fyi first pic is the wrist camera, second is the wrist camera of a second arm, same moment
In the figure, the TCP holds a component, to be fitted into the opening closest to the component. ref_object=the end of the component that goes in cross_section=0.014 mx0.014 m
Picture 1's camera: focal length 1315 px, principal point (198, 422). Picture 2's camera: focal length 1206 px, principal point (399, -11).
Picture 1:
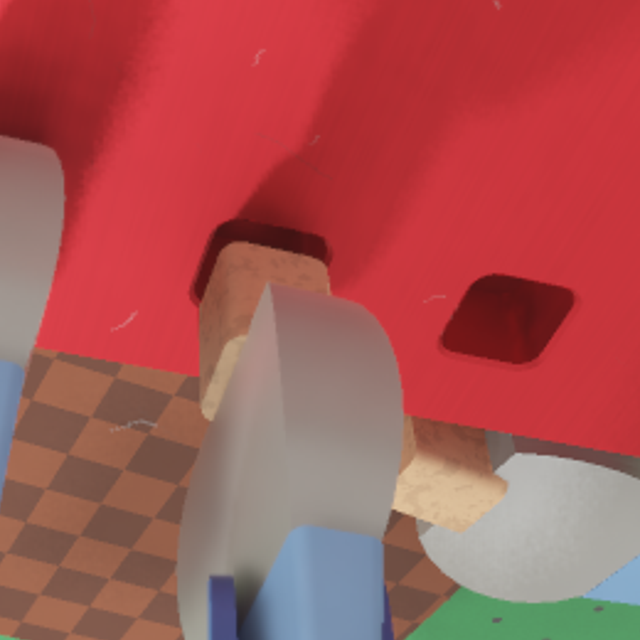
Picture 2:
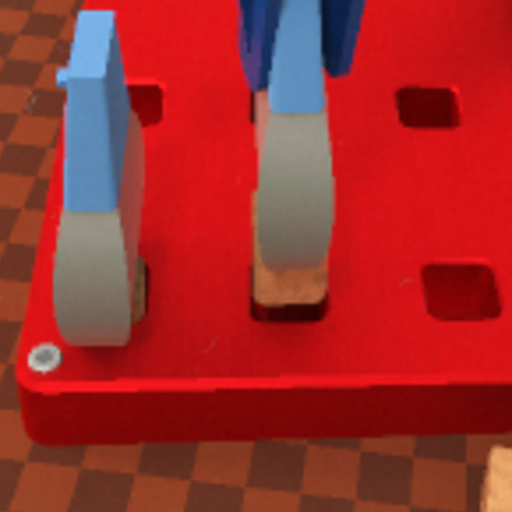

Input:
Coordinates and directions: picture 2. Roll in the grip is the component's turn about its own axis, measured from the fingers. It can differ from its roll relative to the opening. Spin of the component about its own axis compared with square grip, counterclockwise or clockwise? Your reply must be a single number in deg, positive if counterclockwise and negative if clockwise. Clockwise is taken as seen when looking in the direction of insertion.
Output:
-15

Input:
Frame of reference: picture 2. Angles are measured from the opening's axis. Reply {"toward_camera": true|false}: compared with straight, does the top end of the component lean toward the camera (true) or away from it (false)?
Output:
{"toward_camera": false}

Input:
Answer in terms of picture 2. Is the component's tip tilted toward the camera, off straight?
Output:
Yes.

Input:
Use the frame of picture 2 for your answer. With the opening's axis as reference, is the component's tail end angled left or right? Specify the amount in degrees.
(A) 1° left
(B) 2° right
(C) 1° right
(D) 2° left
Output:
D

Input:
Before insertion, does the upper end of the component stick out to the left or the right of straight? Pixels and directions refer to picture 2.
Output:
left

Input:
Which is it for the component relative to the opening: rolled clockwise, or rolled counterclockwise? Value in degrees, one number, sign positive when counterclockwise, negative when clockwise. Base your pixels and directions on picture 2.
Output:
0

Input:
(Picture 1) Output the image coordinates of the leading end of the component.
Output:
(261, 291)

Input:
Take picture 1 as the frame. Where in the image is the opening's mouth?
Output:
(260, 274)

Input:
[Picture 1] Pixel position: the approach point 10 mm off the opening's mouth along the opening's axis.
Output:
(264, 328)

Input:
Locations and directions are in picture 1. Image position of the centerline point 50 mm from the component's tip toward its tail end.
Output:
(290, 608)

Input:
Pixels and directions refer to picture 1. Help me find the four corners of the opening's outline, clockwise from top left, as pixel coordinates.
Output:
(221, 218), (334, 242), (295, 325), (188, 304)

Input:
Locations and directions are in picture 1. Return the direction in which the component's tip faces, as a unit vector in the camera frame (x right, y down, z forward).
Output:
[-0.02, -0.70, 0.72]

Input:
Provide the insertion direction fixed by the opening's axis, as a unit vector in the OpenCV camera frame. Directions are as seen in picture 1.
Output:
[-0.03, -0.75, 0.67]

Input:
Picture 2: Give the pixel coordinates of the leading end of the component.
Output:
(288, 278)

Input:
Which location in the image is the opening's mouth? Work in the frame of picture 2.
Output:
(287, 290)

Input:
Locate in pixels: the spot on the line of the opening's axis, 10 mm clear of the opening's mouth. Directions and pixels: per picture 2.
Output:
(290, 255)

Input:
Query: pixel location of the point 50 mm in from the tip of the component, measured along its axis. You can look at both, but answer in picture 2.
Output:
(294, 71)

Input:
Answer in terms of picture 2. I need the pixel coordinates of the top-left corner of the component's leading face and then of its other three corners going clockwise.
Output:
(254, 255), (320, 253), (324, 303), (254, 305)

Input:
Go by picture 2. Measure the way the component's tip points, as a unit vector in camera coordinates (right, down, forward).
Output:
[-0.07, 0.85, 0.52]

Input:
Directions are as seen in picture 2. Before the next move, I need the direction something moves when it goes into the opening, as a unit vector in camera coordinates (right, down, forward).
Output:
[-0.10, 0.81, 0.58]

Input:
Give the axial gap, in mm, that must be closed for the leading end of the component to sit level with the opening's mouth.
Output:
3.3 mm

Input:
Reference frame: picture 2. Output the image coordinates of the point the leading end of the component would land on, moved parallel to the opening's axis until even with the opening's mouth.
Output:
(287, 290)

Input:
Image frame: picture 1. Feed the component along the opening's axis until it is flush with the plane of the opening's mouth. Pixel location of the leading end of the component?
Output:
(260, 273)
